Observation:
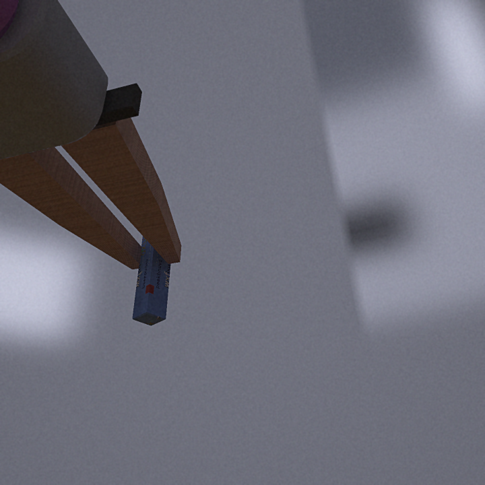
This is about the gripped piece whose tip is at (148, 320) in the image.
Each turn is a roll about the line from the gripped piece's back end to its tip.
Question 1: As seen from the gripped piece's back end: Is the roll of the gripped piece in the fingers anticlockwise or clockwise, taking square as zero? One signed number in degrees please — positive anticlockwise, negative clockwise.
-27
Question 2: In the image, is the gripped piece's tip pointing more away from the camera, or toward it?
toward
